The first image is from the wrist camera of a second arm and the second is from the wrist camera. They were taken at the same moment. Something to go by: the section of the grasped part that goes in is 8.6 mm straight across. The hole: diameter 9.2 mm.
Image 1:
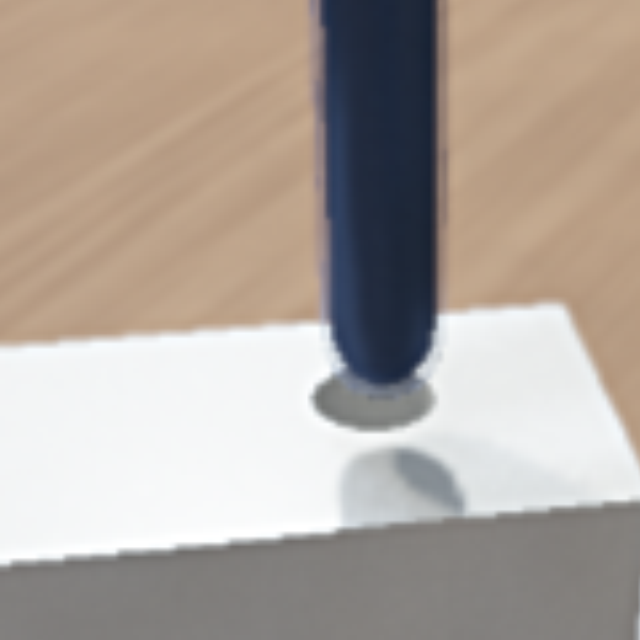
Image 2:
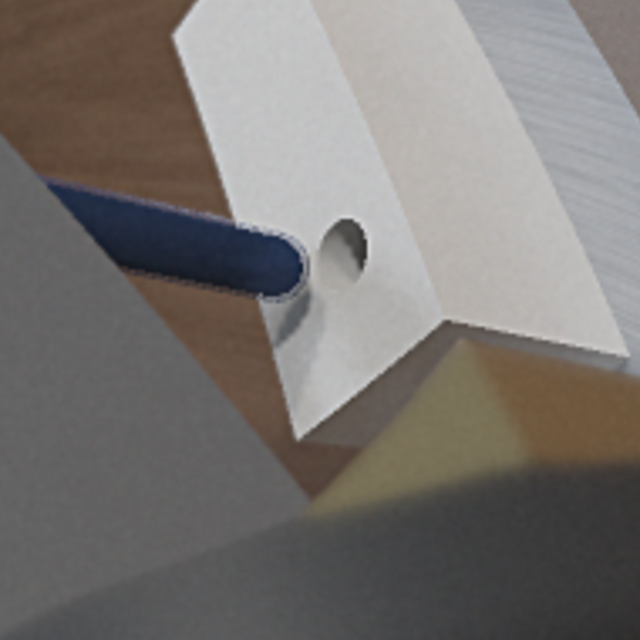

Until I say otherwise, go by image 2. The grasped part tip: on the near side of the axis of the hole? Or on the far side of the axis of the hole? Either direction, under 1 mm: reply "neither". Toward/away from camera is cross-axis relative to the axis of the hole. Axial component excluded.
far side
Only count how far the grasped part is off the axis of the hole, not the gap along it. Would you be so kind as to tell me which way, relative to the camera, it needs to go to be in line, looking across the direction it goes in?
Toward the camera
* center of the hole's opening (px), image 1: (373, 398)
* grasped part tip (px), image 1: (383, 388)
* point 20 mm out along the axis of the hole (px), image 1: (369, 141)
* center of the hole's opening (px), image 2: (341, 255)
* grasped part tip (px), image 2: (300, 272)
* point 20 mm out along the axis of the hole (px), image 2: (217, 227)
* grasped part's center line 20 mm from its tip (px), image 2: (173, 244)
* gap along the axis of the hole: 3.5 mm
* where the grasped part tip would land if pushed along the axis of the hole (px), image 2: (320, 276)
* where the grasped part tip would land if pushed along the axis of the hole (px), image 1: (384, 430)
